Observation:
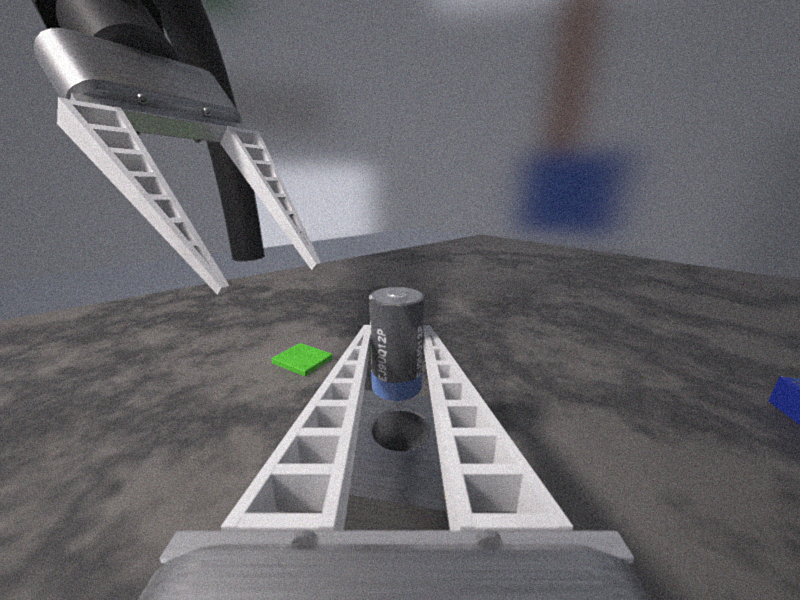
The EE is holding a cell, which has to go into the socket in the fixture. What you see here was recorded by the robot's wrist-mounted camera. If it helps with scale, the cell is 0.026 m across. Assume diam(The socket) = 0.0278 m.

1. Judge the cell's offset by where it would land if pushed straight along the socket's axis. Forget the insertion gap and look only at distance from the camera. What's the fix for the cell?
Move it toward the camera.
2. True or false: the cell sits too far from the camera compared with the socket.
True
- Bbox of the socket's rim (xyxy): [372, 409, 428, 450]
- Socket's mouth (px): [400, 428]
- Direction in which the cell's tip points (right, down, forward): [0.00, 0.94, 0.34]
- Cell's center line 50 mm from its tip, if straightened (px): [396, 295]
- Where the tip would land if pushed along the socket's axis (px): [396, 407]
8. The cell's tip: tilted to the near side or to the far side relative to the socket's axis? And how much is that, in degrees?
0 deg
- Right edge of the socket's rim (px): [428, 428]
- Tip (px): [396, 385]
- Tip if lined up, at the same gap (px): [400, 405]
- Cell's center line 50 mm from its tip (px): [396, 295]
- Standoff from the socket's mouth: 1.4 cm
